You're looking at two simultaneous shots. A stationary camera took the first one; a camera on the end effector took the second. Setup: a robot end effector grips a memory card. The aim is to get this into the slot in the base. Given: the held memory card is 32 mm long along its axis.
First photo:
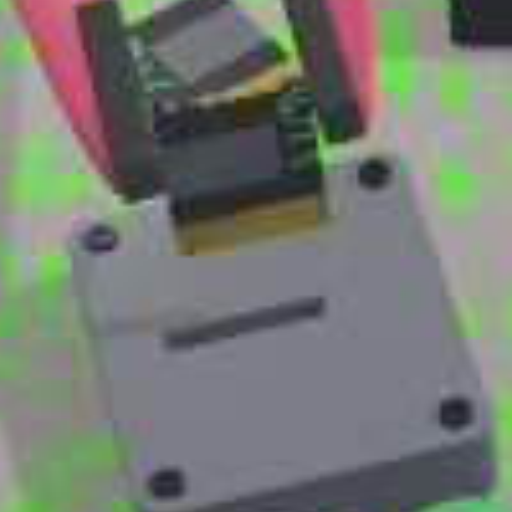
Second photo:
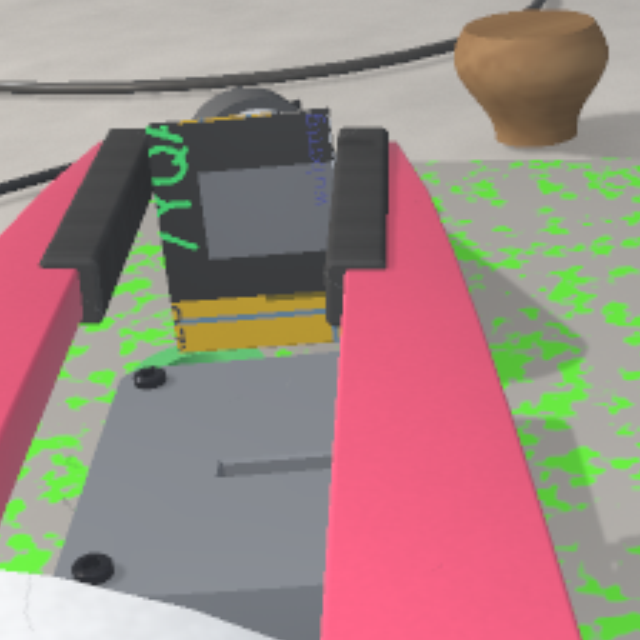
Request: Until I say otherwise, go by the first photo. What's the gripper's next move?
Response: Tilt the memory card's top 2.6 degrees further from the camera, pivoting on its leading end. Move the memory card 0.0040 m to the left. Then push it straight in.
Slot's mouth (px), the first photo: (243, 322)
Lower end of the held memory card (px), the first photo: (254, 237)
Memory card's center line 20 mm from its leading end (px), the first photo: (238, 150)
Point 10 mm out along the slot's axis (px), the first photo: (235, 279)
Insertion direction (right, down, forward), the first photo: [0.06, 0.62, 0.78]
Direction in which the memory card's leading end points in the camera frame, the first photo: [0.05, 0.59, 0.81]
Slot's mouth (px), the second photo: (311, 461)
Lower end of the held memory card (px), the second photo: (265, 344)
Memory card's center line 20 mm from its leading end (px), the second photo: (247, 205)
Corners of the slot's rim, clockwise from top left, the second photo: (222, 461), (401, 446), (402, 460), (219, 475)
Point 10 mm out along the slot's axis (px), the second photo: (302, 399)
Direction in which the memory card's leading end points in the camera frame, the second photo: [0.09, 0.96, 0.28]
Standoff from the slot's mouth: 0.0187 m
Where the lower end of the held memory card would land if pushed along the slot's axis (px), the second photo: (283, 462)
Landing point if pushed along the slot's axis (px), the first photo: (268, 318)
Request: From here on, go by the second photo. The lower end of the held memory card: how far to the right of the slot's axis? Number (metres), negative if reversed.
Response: -0.0040
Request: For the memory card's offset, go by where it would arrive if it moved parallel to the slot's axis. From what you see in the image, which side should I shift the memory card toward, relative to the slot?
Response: The right
